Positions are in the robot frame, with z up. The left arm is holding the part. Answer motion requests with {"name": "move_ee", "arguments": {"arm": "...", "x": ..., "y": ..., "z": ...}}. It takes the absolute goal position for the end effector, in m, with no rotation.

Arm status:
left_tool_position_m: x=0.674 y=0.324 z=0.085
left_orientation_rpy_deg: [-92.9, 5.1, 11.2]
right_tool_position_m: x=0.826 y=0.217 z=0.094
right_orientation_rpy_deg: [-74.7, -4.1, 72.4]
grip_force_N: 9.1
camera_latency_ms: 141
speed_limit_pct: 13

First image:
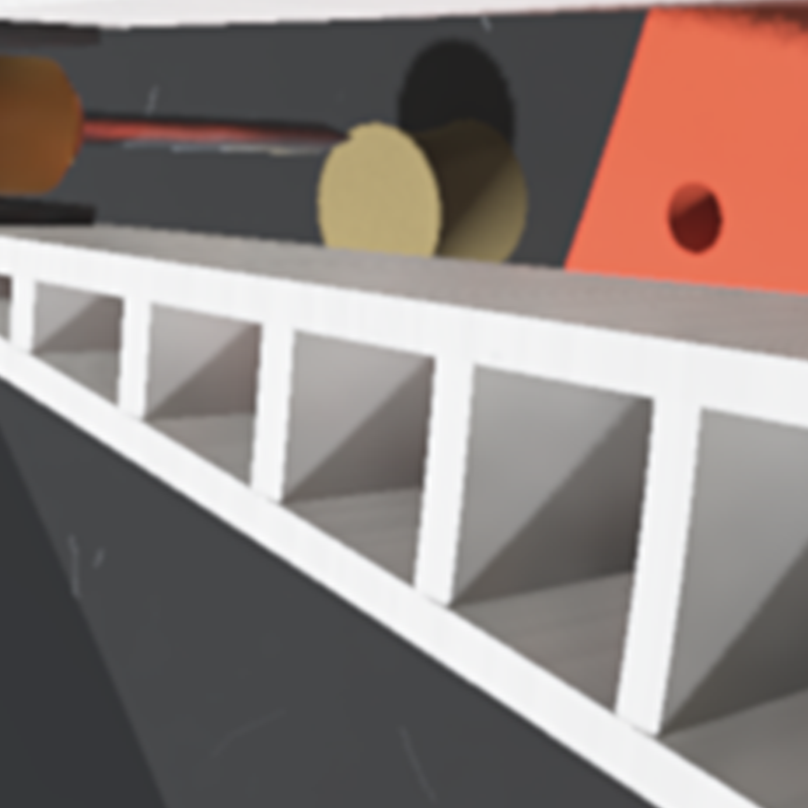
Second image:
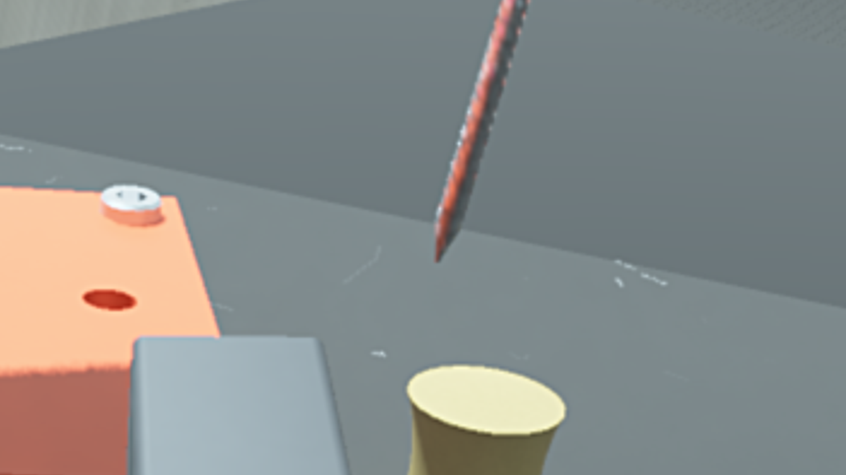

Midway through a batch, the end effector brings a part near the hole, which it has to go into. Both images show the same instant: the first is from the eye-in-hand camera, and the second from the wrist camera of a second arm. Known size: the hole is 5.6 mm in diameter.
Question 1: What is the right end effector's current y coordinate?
0.217
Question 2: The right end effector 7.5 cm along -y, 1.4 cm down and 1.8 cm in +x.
{"name": "move_ee", "arguments": {"arm": "right", "x": 0.844, "y": 0.142, "z": 0.080}}
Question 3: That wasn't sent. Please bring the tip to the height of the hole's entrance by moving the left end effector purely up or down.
{"name": "move_ee", "arguments": {"arm": "left", "x": 0.674, "y": 0.324, "z": 0.083}}
